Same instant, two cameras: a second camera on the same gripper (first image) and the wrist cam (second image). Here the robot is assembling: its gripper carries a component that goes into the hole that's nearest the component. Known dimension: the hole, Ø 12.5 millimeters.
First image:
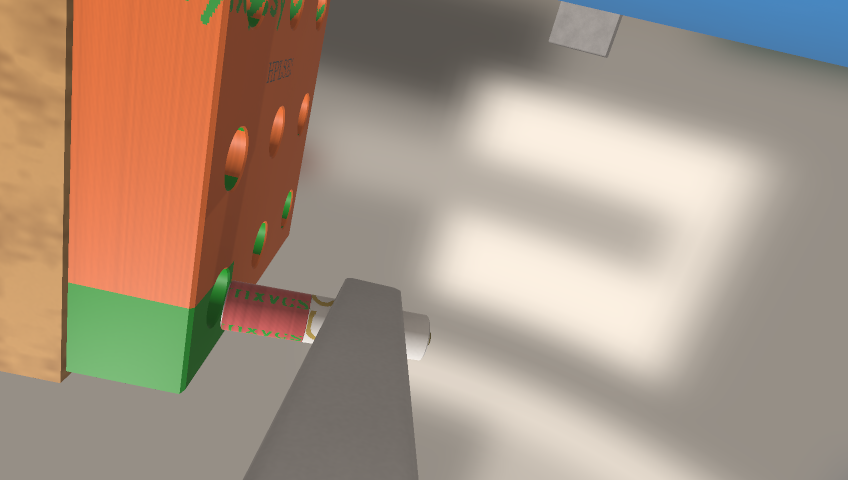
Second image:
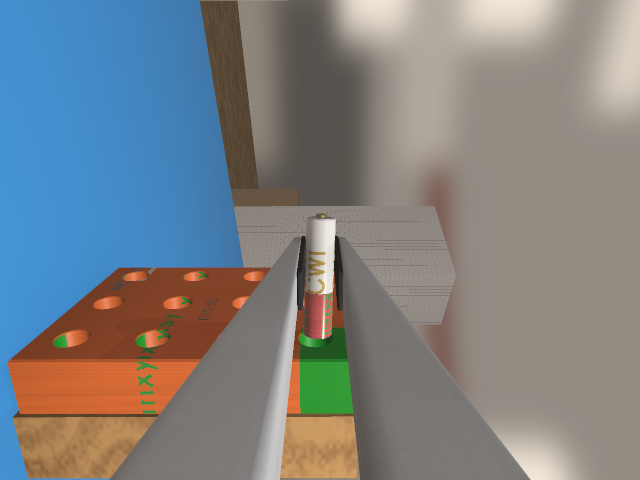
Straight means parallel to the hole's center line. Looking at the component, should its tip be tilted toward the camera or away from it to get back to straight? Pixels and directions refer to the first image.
away

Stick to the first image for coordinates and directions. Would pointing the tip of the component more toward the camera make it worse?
Yes

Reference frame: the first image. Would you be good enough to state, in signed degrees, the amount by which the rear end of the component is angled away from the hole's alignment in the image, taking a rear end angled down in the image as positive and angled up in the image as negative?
-3°

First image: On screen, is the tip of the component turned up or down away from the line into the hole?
down

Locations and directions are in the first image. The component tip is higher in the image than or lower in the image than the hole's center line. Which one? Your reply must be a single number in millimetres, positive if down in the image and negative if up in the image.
1

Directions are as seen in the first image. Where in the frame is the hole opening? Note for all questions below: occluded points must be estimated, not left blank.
(218, 297)

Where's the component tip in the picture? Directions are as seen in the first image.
(226, 304)

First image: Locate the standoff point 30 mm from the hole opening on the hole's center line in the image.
(357, 328)

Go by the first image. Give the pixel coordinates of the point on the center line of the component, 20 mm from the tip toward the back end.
(320, 320)

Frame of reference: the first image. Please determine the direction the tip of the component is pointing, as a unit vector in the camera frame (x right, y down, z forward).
[-0.95, -0.20, -0.24]

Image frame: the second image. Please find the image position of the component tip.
(317, 334)

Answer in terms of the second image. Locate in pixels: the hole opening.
(315, 337)

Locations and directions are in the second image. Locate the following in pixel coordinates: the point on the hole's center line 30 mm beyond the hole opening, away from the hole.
(315, 263)

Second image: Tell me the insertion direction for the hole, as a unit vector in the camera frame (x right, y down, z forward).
[0.00, 0.95, 0.31]

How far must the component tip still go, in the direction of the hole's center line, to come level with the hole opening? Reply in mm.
2 mm

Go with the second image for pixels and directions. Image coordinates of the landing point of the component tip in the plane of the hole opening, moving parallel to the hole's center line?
(317, 338)

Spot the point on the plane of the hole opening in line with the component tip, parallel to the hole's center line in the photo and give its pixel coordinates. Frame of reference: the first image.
(217, 302)
